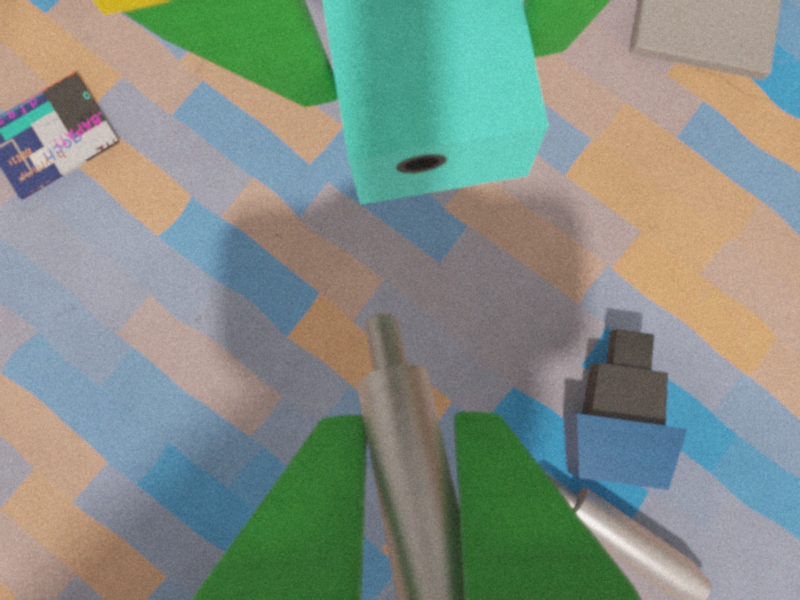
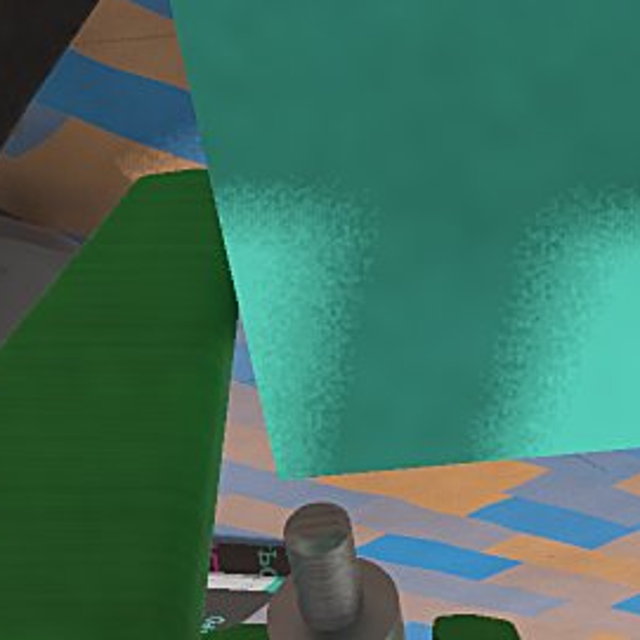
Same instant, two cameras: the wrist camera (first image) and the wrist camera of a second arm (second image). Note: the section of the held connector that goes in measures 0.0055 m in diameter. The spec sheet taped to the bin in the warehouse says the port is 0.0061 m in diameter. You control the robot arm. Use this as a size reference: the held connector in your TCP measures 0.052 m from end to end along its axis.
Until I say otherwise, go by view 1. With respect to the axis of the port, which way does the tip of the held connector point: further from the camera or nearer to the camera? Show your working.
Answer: If it were straight, the held connector would be seen about 81° from end-on
It's seen about 64° from end-on
Its back end leans 81 - 64 = 17° nearer to the camera, so its tip points further from the camera
Final answer: further
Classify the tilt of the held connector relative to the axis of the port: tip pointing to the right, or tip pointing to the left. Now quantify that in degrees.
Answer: left, 3 degrees
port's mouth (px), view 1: [421, 163]
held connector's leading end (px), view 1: [380, 317]
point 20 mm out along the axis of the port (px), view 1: [442, 279]
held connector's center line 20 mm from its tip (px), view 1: [404, 434]
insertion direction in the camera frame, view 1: [-0.16, -0.97, 0.17]
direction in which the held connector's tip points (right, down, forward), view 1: [-0.19, -0.87, 0.45]
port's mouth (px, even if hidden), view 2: [441, 363]
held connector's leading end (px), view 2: [315, 521]
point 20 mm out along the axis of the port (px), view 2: [449, 483]
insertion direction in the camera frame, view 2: [0.00, -0.65, -0.76]
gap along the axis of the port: 24.6 mm
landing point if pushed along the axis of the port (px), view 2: [287, 378]
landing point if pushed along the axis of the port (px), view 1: [356, 174]
